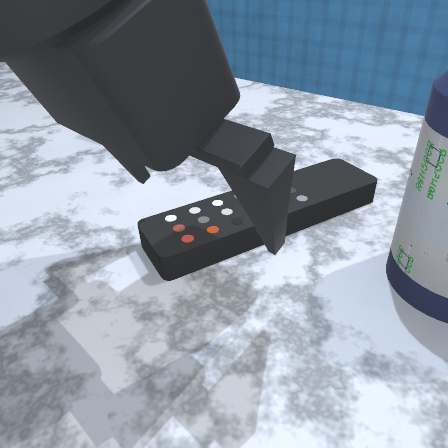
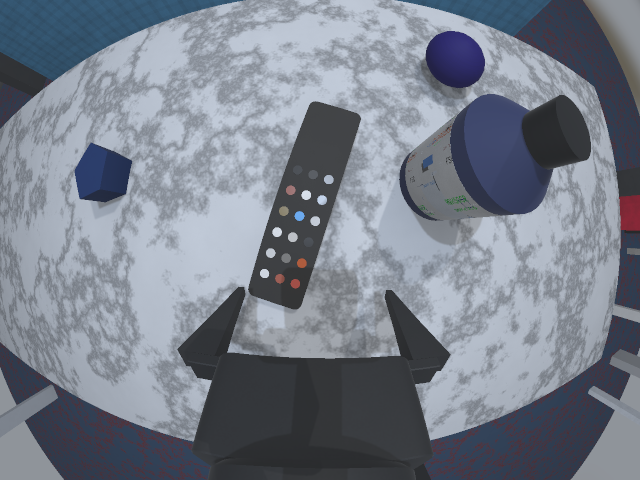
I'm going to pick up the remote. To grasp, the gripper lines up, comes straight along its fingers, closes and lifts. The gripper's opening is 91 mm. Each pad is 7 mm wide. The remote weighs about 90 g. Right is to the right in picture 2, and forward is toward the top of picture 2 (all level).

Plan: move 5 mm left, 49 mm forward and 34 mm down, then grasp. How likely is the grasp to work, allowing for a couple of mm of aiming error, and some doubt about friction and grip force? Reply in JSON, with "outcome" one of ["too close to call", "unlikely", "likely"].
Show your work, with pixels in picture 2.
Open fingertips: (249, 216) and (367, 219)
Their height above the table: 9 mm
Way in: clear.
The fingers overlap it by 11 mm from their tips.
Width at the pads: 45 mm
Once gripped, the pads press on it about 15° from head-on.
Weight: about 90 g
Center of mass: (305, 201)
The pads can hold that.
Answer: {"outcome": "likely"}

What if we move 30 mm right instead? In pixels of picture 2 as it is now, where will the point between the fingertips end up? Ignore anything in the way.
(361, 292)
